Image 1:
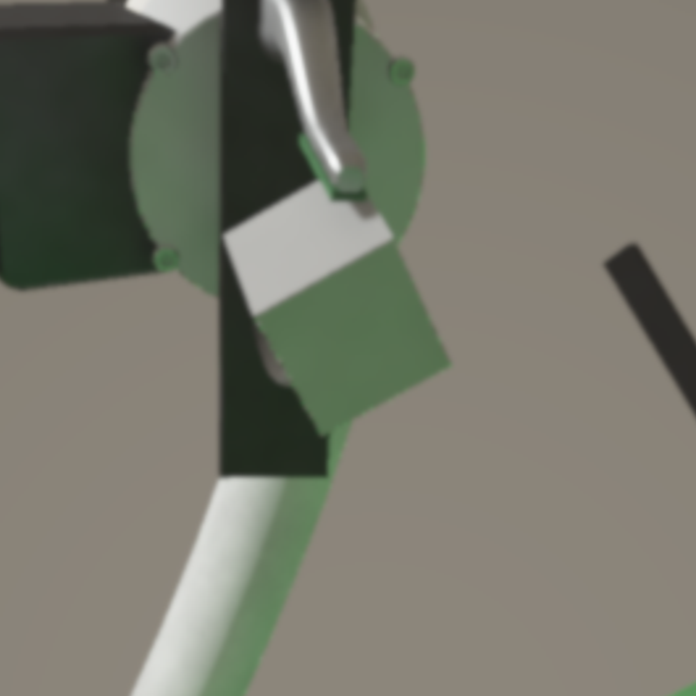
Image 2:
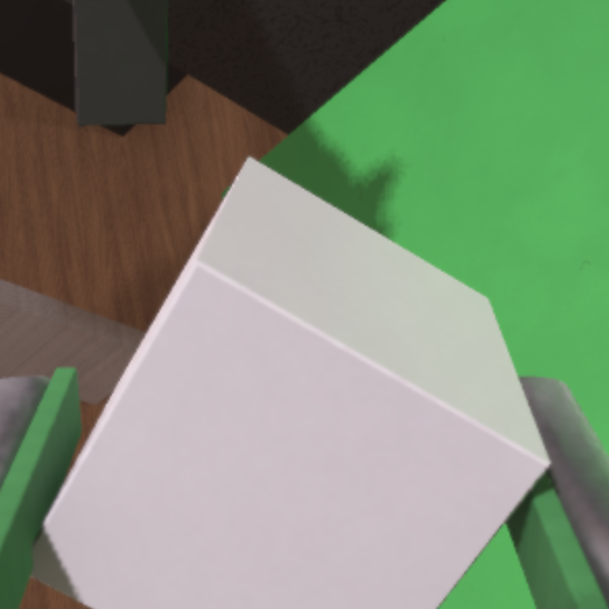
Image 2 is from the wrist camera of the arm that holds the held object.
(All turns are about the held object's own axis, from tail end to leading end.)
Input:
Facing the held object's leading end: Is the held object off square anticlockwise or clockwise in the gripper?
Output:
anticlockwise
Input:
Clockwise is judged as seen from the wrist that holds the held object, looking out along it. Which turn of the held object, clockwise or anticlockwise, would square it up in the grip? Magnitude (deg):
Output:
anticlockwise, 30°
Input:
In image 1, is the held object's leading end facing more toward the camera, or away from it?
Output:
toward
